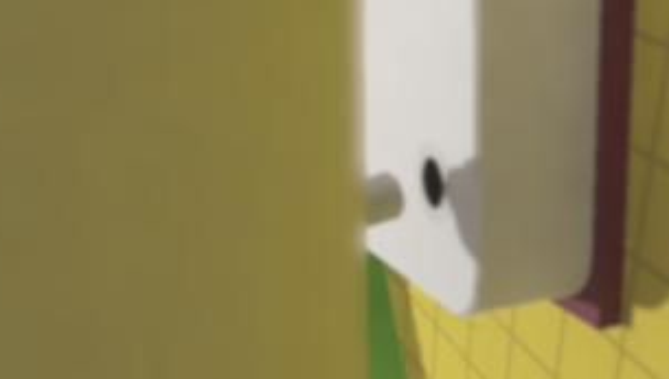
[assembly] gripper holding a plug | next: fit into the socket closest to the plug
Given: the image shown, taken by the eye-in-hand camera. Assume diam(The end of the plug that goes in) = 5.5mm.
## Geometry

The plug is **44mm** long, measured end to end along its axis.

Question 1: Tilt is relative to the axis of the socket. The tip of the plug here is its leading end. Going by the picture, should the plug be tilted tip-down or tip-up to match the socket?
tip-down

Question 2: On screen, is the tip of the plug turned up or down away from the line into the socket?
up

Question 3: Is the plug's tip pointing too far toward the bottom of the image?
No

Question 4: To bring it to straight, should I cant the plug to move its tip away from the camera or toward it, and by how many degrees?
Tip away from the camera, 9.0°

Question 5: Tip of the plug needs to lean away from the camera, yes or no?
Yes

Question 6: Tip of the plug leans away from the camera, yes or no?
No

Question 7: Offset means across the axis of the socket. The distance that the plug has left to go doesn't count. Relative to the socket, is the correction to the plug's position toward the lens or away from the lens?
Away from the lens
